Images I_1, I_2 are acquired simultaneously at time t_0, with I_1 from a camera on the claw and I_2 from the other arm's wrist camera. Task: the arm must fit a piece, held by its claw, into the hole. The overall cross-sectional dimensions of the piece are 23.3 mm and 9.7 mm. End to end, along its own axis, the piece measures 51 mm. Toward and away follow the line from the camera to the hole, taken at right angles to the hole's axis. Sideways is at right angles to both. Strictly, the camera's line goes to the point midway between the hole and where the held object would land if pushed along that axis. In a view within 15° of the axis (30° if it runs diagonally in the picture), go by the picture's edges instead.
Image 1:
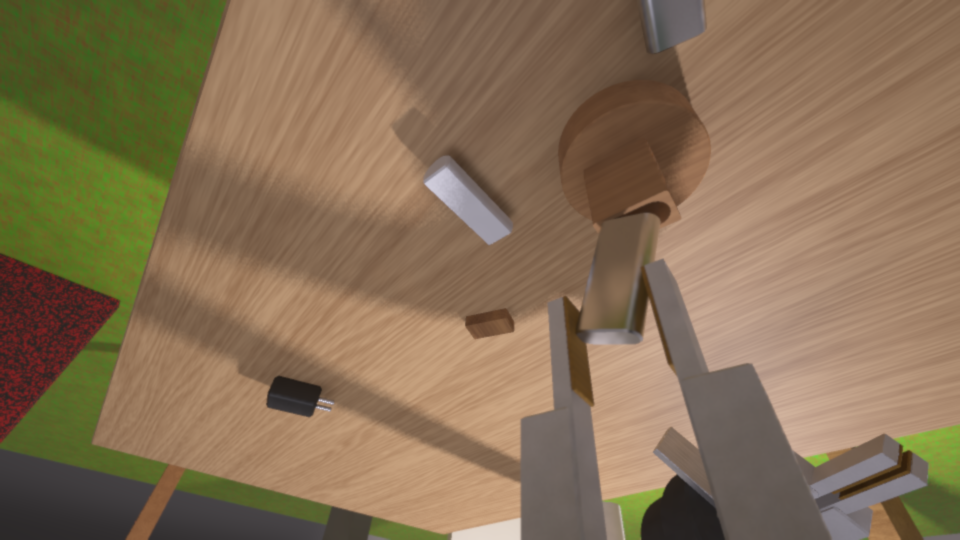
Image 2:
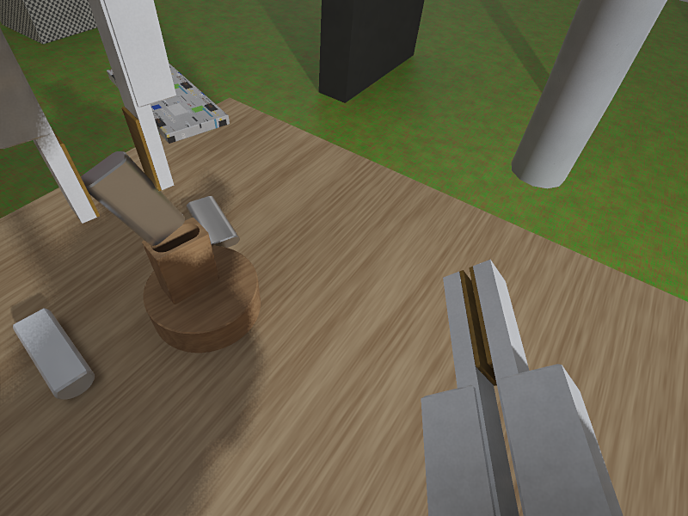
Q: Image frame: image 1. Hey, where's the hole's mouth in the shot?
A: [636, 221]
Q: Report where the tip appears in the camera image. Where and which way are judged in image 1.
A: [629, 223]
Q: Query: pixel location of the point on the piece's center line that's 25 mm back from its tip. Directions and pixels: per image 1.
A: [619, 275]
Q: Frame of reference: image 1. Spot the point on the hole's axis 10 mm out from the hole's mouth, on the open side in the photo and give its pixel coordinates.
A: [641, 238]
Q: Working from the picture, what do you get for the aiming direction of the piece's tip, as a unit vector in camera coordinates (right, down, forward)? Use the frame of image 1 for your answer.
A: [0.33, -0.80, 0.50]
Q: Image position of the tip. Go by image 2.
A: [167, 230]
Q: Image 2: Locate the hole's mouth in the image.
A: [175, 237]
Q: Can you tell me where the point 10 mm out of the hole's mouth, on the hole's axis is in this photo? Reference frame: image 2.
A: [171, 224]
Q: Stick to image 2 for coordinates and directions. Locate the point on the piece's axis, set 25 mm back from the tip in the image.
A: [138, 203]
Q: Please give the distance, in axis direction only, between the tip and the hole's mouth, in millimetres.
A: 4 mm
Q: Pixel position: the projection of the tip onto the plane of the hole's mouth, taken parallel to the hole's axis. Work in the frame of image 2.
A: [168, 235]
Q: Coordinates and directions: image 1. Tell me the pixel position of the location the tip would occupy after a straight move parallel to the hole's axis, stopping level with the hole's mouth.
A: [627, 217]
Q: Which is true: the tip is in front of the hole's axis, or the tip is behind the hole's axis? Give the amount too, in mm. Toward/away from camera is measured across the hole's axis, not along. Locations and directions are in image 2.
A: behind, 3 mm
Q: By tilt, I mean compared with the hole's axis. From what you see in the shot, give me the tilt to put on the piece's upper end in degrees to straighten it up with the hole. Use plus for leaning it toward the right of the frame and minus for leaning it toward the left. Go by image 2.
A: 19°
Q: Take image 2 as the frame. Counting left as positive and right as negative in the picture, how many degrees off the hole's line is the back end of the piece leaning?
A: 19°
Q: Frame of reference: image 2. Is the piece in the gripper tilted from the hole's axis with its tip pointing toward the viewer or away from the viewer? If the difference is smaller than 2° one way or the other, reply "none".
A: away
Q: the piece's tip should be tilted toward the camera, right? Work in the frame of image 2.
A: yes
